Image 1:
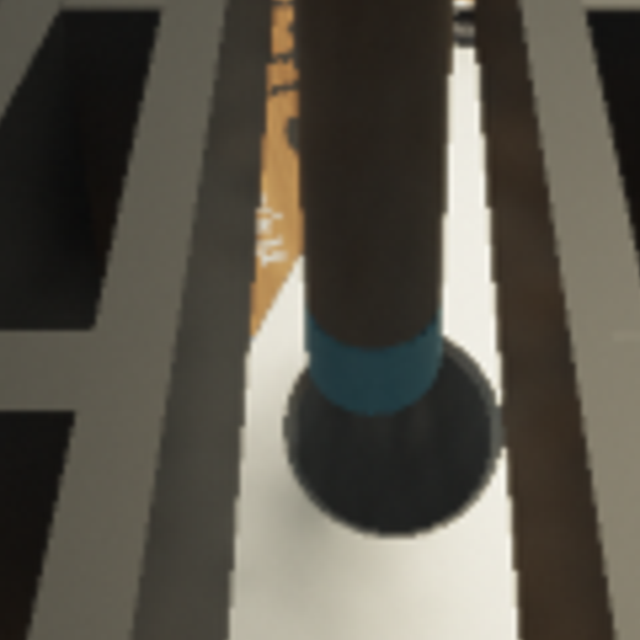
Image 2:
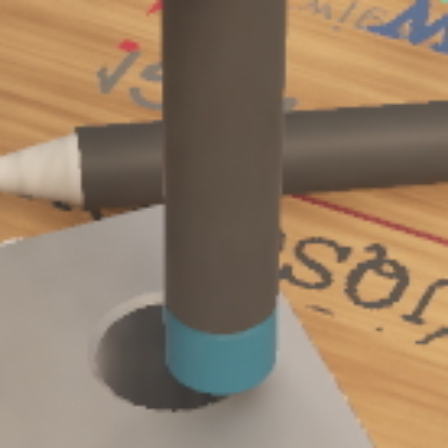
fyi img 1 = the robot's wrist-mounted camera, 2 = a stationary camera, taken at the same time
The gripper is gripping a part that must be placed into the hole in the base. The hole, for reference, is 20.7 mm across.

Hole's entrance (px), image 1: (393, 423)
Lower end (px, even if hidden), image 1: (373, 354)
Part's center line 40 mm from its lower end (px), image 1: (373, 90)
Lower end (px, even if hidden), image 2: (220, 359)
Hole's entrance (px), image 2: (173, 349)
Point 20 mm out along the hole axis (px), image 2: (171, 238)
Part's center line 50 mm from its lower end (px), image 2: (223, 60)
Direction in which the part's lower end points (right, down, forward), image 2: [-0.06, 0.73, 0.68]
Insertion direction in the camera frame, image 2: [-0.05, 0.73, 0.68]
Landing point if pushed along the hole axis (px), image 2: (220, 367)
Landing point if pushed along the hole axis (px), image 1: (373, 361)
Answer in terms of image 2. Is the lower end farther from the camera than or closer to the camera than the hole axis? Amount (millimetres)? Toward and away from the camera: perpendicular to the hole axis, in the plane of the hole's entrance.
Closer, 3.4 mm
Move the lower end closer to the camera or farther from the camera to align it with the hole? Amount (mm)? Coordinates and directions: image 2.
Farther, 3.4 mm
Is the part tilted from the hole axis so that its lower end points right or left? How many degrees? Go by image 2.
0 degrees
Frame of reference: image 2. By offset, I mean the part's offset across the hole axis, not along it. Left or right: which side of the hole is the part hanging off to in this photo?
right
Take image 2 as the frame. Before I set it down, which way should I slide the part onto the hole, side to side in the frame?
Left
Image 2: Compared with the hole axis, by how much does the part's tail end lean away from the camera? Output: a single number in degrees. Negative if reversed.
0
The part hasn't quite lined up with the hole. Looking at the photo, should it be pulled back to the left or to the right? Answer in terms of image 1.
It should be pulled back to the right.
